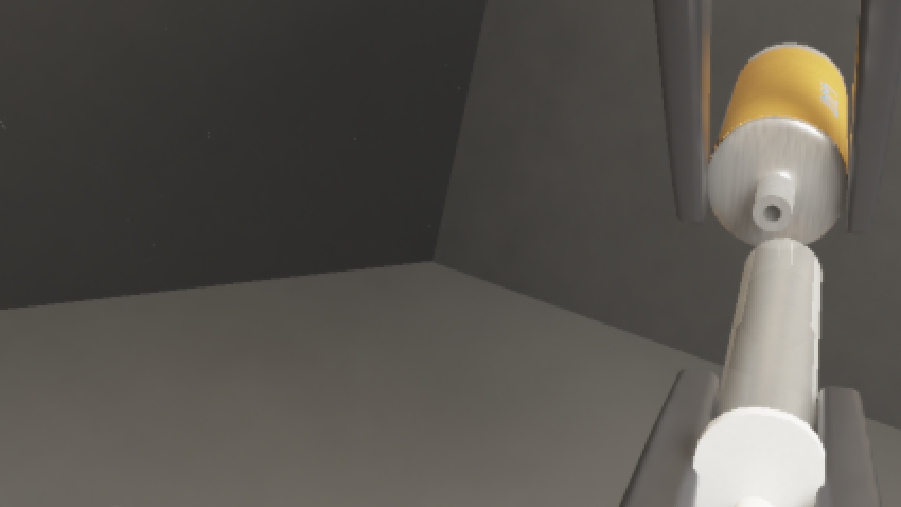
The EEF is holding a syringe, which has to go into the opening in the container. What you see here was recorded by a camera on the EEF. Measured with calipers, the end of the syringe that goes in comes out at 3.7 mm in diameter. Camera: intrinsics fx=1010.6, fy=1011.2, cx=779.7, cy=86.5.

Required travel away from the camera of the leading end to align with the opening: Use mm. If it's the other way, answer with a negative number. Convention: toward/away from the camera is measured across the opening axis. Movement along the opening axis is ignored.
1

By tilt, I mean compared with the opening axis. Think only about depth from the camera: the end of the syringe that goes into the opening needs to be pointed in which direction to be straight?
Toward the camera

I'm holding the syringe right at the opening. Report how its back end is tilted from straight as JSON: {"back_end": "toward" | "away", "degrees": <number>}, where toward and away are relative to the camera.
{"back_end": "toward", "degrees": 2}
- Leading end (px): x=786, y=243
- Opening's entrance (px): x=772, y=213
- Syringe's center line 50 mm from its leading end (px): x=772, y=358
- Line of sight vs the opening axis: 25 deg
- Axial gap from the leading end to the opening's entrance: 17 mm
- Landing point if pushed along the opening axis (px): x=789, y=212
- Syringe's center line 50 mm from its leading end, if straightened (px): x=771, y=366
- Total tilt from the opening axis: 2 deg
